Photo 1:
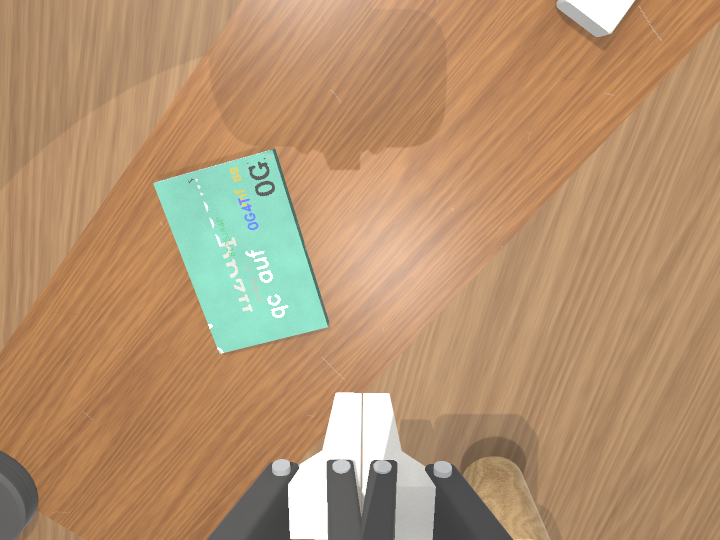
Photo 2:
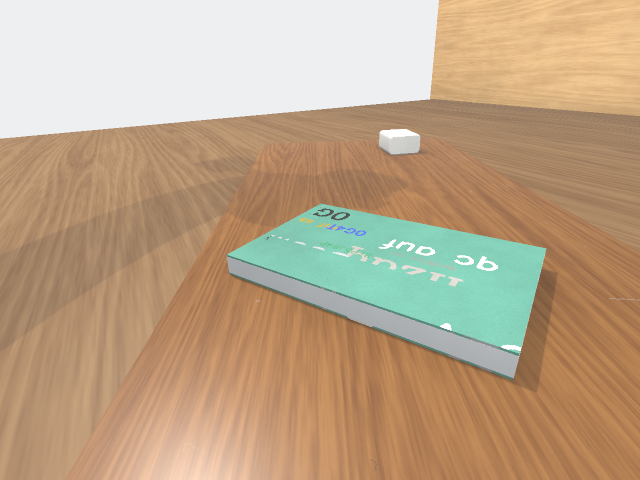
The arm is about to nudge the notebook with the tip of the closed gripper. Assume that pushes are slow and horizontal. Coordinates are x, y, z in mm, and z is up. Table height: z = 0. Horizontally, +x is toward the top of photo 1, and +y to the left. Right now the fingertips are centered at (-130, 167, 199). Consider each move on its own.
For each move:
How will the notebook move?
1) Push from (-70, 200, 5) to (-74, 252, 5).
It slides, and turns counterclockwise by about 25° (seen from above).
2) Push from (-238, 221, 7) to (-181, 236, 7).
It slides along with almost no turn.
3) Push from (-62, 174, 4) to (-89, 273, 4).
It slides, and turns counterclockwise by about 35° (seen from above).
